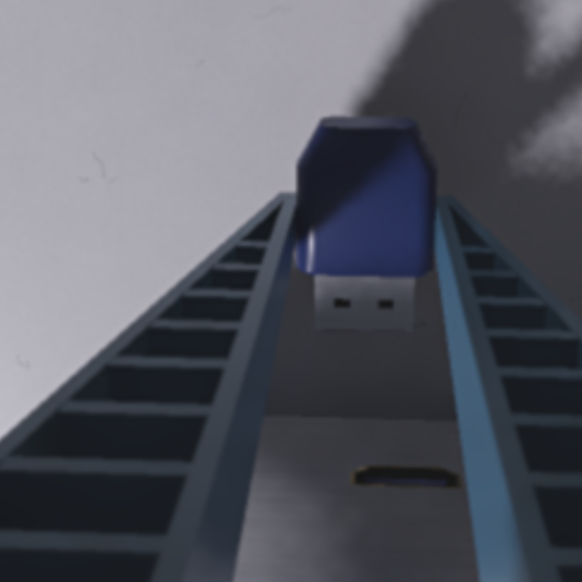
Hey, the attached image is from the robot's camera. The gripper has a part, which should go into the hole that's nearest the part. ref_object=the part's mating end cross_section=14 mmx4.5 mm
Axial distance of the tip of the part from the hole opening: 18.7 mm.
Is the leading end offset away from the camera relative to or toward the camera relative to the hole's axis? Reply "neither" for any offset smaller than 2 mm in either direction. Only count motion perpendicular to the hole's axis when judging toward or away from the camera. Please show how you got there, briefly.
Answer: Leading end at x=363, y=324, hole at x=405, y=476
Gap along the axis ≈ 18.7 mm
Pushed straight in, it lands at x=360, y=445
Its miss has a component of 29.7 px away from the camera
Scale that way ≈ 3.49 px/mm
Offset = 29.7 / 3.49 = 8.5 mm
=> away
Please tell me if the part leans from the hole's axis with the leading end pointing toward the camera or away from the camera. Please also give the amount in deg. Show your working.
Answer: If it were straight, the part would be seen about 68° from end-on
It's seen about 65° from end-on
Its rear end leans 68 - 65 = 3° toward the camera, so its leading end points away from the camera
=> away, 3°
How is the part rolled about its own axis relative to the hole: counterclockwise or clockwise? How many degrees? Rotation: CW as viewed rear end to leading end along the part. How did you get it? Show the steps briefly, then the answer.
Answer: Across its leading end, its midline runs from x=315, y=323 to x=412, y=325
Matched to the hole, that would run from x=315, y=323 to x=412, y=325
So it's rolled about 0°
=> 0°
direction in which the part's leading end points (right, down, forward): [-0.01, 0.97, 0.25]
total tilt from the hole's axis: 3°
